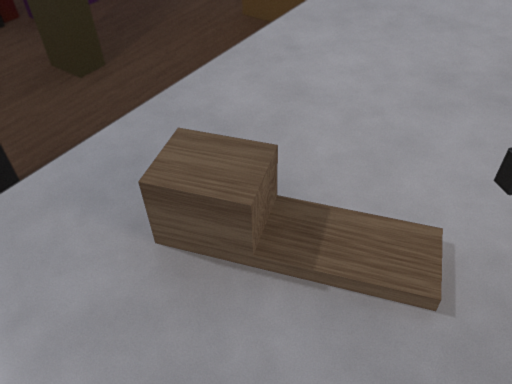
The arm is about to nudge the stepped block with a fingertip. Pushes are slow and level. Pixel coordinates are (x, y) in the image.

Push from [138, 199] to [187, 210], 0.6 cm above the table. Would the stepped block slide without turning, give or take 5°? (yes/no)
yes
